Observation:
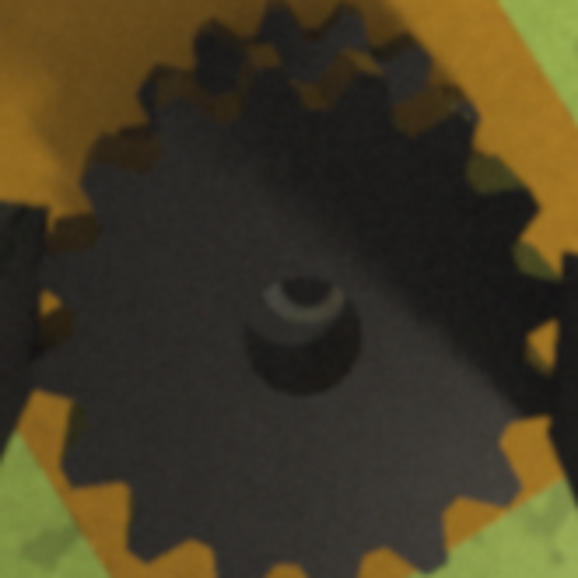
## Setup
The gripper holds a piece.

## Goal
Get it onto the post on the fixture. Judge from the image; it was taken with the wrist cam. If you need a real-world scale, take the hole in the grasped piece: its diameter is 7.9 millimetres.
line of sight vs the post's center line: 15.5°
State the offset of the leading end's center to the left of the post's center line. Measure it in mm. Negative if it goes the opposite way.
+1.2
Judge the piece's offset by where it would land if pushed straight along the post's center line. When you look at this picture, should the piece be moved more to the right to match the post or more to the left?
right
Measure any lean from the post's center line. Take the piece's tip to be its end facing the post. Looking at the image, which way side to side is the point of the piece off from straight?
Left
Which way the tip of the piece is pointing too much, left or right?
It points too much to the left.
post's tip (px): (306, 280)
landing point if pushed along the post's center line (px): (290, 278)
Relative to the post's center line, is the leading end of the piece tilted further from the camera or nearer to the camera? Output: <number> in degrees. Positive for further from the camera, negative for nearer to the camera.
-0.3
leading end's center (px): (290, 290)
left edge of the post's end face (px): (279, 282)
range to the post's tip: 12.4 cm
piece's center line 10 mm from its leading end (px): (302, 333)
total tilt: 3.7°
